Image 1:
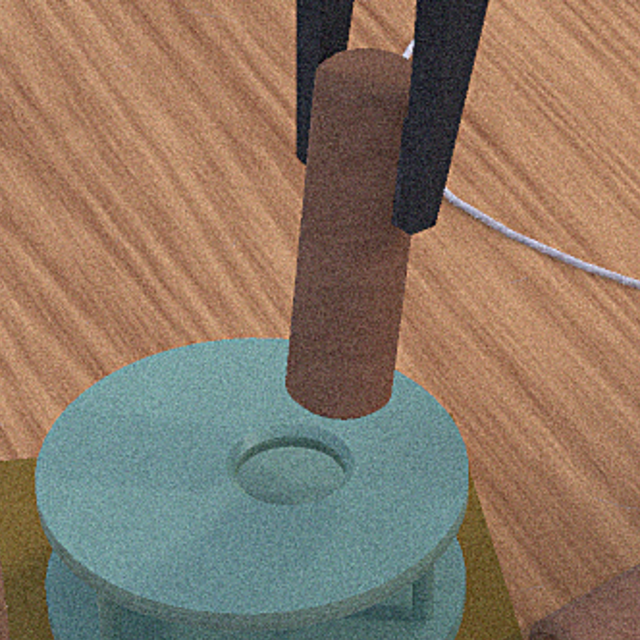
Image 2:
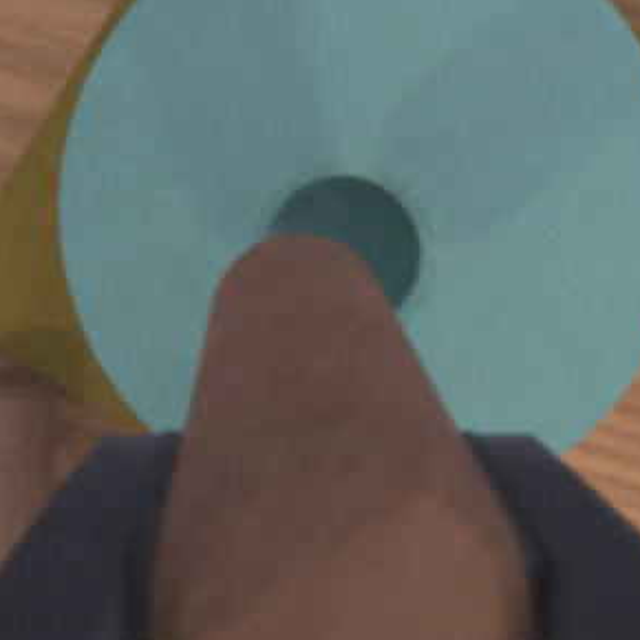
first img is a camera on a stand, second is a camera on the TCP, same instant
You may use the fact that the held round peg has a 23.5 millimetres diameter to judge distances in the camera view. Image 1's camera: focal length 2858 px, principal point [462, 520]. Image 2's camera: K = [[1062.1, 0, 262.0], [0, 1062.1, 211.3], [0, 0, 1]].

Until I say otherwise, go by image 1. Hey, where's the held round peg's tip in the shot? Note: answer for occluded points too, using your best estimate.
[337, 394]
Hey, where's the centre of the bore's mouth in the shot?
[290, 464]
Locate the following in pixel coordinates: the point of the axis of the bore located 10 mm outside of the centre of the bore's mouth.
[289, 429]
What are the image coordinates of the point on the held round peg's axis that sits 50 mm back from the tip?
[359, 197]
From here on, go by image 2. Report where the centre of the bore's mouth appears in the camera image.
[344, 255]
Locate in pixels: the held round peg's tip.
[297, 317]
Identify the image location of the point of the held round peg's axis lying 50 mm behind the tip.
[316, 449]
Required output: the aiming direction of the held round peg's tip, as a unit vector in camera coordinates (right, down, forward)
[0.00, -0.13, 0.99]
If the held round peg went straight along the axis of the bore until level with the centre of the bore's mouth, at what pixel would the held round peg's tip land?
[290, 300]
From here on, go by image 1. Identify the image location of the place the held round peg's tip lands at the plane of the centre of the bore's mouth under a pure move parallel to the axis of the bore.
[338, 468]
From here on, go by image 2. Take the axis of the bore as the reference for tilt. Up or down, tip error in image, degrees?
Up 6°
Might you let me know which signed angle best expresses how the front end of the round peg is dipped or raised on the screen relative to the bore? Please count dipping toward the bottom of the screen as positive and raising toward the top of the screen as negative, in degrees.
-6°
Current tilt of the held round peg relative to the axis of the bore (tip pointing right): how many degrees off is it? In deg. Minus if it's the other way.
1
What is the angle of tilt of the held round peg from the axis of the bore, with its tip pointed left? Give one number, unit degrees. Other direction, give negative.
-1
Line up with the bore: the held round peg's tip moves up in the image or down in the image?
up
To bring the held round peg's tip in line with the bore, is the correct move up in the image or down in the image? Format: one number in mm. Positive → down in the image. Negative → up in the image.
-7.0
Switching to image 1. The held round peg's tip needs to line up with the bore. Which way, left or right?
left
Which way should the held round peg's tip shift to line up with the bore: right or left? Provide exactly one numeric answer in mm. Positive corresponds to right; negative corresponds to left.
-10.7
